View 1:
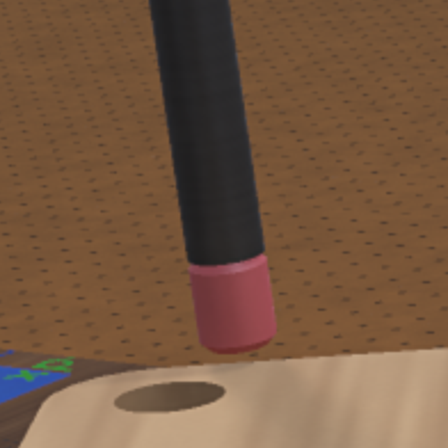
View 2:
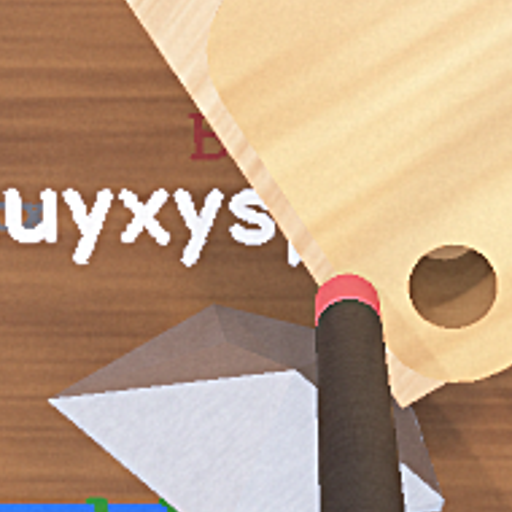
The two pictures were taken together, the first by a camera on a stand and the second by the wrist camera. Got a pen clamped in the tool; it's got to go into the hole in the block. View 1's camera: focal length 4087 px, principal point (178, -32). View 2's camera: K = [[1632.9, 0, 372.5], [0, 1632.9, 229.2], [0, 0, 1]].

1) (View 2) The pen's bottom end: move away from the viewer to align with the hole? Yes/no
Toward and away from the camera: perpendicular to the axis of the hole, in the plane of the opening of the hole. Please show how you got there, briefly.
View 2: leading end at (347, 301), hole at (453, 287)
View 1: leading end at (239, 345), hole at (169, 396)
Let g be the gap along the axis, d the offset away from view 2's camera, and s the offset to the right in view 2
s ≈ -14.0 mm
In view 2 it looks -0.1 mm out along the axis: 0.33 g + 0.94 d + 0.09 s = -0.1
In view 1 it looks 4.7 mm out along the axis: 0.97 g + 0.16 d - 0.21 s = 4.7
Solving: g = 1.7 mm, d = 0.6 mm
Answer: No
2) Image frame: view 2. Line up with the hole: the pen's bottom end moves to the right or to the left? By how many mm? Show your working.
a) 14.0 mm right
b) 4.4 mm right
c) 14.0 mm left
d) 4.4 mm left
Leading end at (347, 301), hole at (453, 287)
Gap along the axis ≈ 1.7 mm
Pushed straight in, it lands at (347, 296)
Its miss has a component of 106.1 px to the left
Scale that way ≈ 7.6 px/mm
Offset = 106.1 / 7.6 = 14.0 mm
Answer: a
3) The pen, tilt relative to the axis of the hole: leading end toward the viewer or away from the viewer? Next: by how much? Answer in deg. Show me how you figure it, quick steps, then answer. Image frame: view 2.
If it were straight, the pen would be seen about 20° from end-on
It's seen about 21° from end-on
Its tail end leans 21 - 20 = 1° away from the viewer, so its leading end points toward the viewer
Answer: 1 deg toward
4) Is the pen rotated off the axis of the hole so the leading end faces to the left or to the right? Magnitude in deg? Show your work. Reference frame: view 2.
Leading end at (347, 301)
50 mm back along its center line: (359, 477)
If it were straight, that would be at (339, 468)
The difference has a component of 19.7 px to the right
At about 9.84 px/mm, that's 19.7 / 9.84 = 2.0 mm
Its tail end leans asin(2.0 / 50) = 2° that way, so its leading end points to the left
Answer: 2 deg left
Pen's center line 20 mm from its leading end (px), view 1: (212, 164)
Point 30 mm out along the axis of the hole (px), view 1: (139, 115)
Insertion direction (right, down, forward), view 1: [0.10, 0.98, 0.16]
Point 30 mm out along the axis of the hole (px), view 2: (465, 373)
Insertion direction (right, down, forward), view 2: [0.00, -0.30, 0.96]
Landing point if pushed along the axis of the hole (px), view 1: (241, 361)
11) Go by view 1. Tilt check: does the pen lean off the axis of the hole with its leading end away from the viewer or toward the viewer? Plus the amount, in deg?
1 deg away
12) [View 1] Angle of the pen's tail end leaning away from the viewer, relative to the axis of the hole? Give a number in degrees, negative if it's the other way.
-1
